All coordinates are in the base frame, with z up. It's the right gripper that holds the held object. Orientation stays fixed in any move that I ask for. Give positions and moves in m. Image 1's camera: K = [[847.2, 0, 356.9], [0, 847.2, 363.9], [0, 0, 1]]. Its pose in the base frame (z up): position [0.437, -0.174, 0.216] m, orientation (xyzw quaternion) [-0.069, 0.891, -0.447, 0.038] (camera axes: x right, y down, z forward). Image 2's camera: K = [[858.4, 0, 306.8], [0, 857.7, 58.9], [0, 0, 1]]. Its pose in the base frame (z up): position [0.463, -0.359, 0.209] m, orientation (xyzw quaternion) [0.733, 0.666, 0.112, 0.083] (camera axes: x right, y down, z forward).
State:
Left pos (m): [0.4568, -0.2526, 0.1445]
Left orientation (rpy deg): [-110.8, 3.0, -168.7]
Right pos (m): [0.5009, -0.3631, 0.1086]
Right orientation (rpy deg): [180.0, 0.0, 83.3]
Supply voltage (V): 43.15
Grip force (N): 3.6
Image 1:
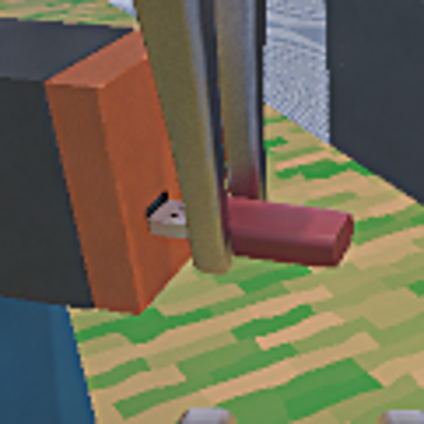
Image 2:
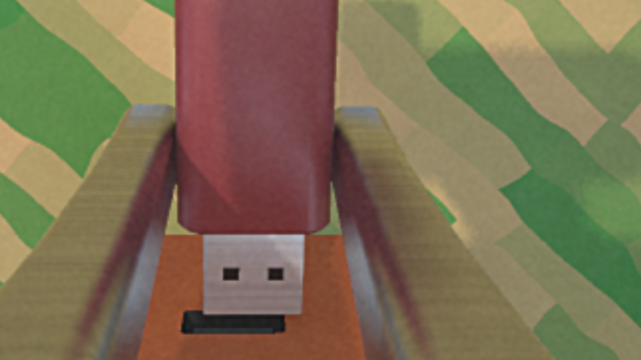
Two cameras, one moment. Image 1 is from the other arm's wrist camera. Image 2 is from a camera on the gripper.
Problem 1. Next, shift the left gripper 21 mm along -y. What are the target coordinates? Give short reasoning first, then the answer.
Now at [0.4568, -0.2526, 0.1445]
Move by [0.0000, -0.0210, 0.0000]
x: 0.4568 + 0.0000 = 0.4568
y: -0.2526 - 0.0210 = -0.2736
z: 0.1445 + 0.0000 = 0.1445
So: [0.4568, -0.2736, 0.1445]
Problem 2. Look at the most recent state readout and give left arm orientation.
[-110.8, 3.0, -168.7]
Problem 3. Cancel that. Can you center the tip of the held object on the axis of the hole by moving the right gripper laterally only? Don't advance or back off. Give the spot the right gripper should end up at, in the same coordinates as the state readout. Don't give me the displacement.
[0.5006, -0.3654, 0.1098]
